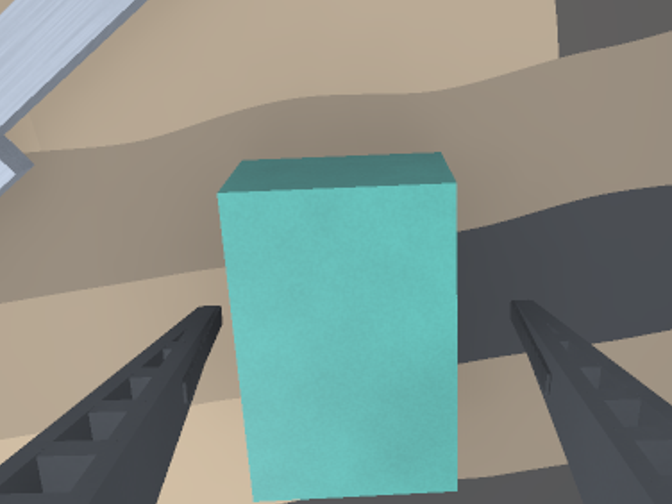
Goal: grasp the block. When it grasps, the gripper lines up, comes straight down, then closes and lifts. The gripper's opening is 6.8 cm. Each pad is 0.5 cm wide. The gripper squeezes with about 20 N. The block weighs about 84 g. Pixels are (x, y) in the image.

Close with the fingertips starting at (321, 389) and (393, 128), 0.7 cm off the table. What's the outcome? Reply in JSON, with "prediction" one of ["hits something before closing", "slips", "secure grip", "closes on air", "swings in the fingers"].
{"prediction": "hits something before closing"}
